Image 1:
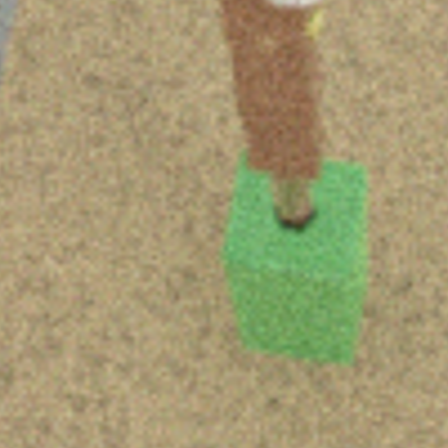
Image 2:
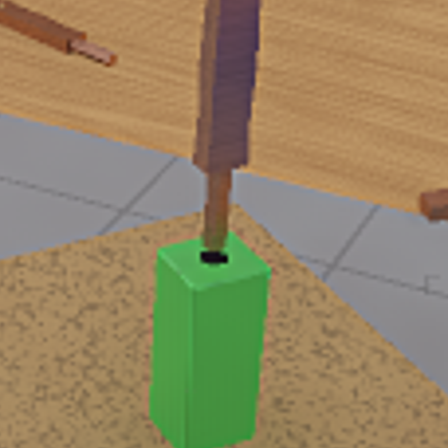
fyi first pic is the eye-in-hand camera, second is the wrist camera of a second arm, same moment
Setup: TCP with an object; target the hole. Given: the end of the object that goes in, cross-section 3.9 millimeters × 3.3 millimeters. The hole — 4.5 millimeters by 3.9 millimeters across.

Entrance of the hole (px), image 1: (294, 212)
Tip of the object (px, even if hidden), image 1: (293, 206)
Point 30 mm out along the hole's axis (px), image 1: (281, 86)
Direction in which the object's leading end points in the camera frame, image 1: [0.01, 0.27, 0.96]
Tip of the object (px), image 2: (214, 246)
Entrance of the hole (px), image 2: (213, 257)
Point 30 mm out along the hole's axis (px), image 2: (227, 63)
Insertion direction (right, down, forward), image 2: [0.03, 0.80, 0.60]
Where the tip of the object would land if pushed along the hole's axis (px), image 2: (213, 257)
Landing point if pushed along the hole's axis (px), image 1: (294, 213)
